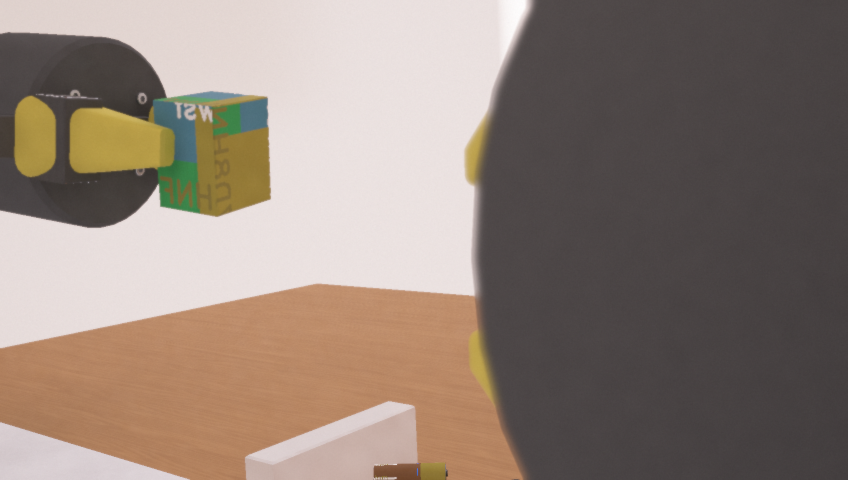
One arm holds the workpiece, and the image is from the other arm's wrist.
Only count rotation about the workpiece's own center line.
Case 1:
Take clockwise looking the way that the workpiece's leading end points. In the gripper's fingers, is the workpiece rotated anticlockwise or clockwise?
clockwise
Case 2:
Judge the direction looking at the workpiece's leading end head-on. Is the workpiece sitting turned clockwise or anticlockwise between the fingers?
anticlockwise
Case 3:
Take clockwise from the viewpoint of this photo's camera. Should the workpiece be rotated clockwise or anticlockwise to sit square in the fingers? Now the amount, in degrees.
8.0° clockwise
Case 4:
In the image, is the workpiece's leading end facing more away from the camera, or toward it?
toward
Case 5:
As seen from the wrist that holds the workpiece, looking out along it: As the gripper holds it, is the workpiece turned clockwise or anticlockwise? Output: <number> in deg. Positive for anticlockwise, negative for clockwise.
-8.0
